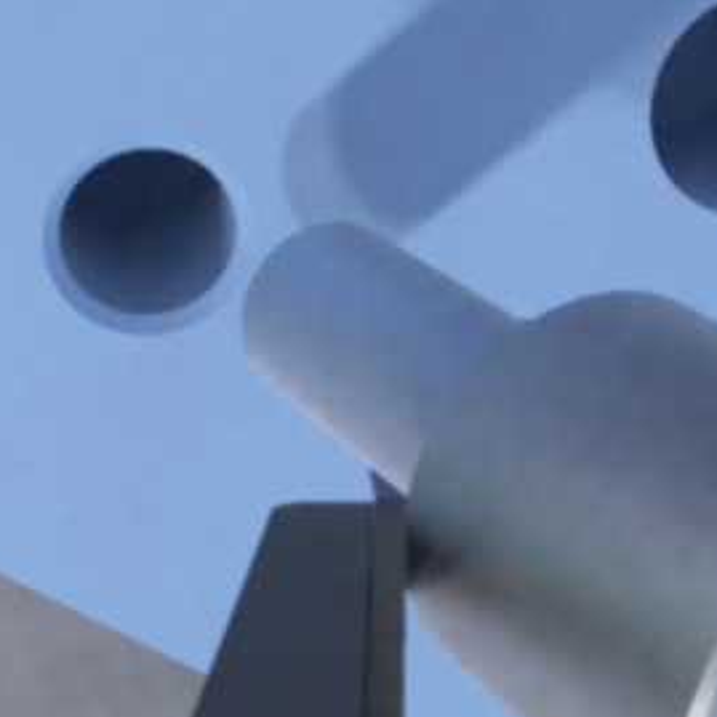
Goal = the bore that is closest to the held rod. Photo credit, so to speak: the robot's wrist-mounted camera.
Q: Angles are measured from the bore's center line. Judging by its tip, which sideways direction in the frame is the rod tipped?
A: Left
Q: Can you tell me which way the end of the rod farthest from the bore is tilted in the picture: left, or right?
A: Right
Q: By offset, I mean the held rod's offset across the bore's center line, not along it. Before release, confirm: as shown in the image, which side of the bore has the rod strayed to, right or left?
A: Right
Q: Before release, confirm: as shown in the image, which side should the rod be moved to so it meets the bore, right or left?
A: Left
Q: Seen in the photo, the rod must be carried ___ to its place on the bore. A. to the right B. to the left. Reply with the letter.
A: B
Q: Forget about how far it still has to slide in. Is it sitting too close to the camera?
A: No
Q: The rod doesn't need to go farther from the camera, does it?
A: No, it doesn't.
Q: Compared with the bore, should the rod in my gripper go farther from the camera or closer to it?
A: It should go closer to the camera.
